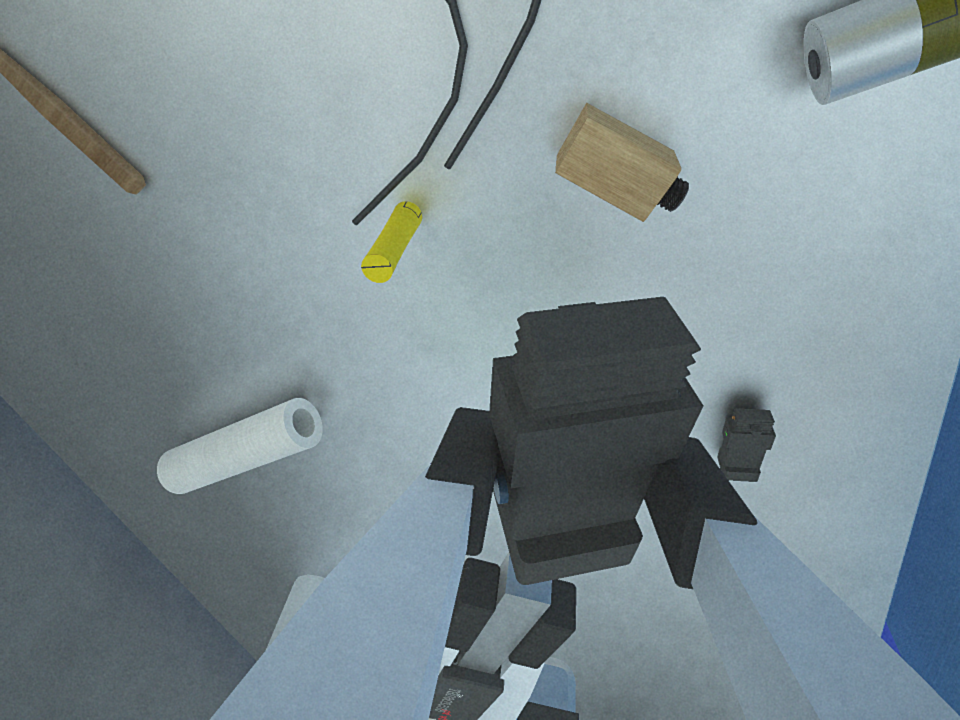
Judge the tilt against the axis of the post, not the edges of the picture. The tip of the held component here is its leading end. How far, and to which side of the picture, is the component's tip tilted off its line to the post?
12° to the right
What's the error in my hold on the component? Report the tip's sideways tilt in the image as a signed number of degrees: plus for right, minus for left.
12°
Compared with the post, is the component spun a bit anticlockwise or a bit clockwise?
anticlockwise
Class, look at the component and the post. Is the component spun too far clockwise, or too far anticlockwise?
anticlockwise
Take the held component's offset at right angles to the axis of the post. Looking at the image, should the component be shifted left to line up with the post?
No
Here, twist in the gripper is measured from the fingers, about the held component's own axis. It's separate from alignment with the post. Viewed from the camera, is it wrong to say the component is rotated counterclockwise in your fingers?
No
